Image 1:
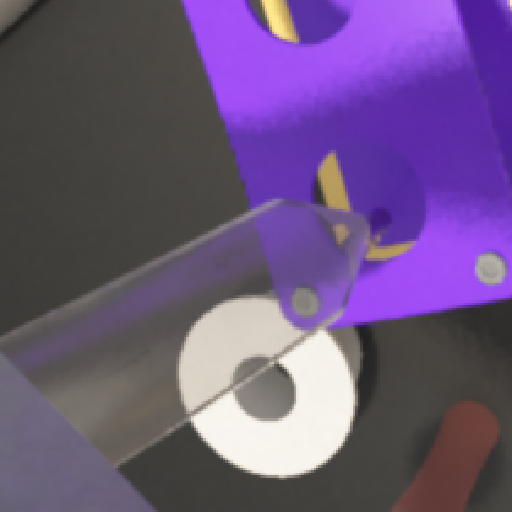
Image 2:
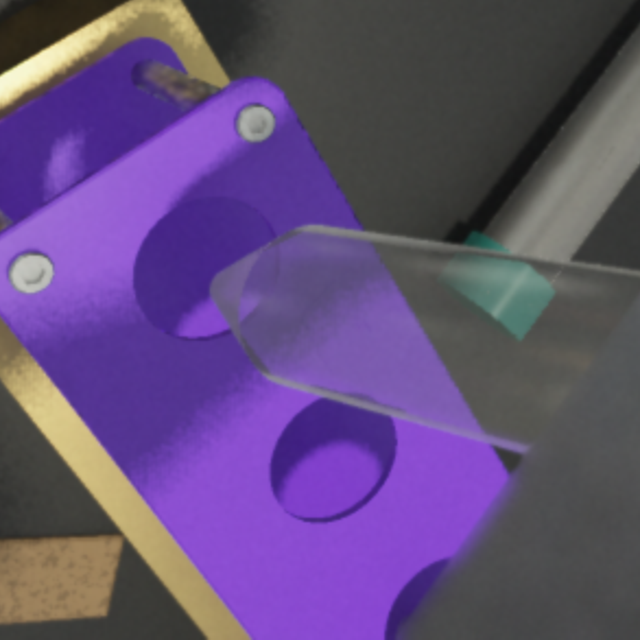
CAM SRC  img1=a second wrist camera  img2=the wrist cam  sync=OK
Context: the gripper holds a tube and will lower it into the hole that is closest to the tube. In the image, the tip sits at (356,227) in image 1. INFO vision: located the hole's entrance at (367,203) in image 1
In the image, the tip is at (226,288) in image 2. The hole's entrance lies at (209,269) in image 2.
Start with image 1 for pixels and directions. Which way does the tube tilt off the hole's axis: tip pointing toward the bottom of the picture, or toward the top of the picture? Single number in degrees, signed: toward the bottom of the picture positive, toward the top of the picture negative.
-6
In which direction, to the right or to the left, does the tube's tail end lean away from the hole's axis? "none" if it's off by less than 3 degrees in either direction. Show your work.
Tip at (356,227)
50 mm back along its center line: (133,360)
If it were straight, that would be at (224,363)
The difference has a component of 96.7 px to the left
At about 8.32 px/mm, that's 96.7 / 8.32 = 11.6 mm
Its tail end leans asin(11.6 / 50) = 13° that way, so its tip points to the right
=> left
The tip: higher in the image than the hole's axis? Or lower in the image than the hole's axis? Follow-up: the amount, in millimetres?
lower, 0.4 mm
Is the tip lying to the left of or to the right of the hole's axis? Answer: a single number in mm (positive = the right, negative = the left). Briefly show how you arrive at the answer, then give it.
Tip at (356,227), hole at (367,203)
Gap along the axis ≈ 10.1 mm
Pushed straight in, it lands at (375,208)
Its miss has a component of 8.1 px to the right
Scale that way ≈ 6.2 px/mm
Offset = 8.1 / 6.2 = 1.3 mm
=> 1.3
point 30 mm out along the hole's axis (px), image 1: (305,266)
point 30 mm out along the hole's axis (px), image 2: (301,336)
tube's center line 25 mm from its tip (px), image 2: (354,315)
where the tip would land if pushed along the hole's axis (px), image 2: (199,267)
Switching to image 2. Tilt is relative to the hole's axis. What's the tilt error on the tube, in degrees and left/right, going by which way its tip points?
14° left
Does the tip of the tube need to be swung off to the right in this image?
Yes.
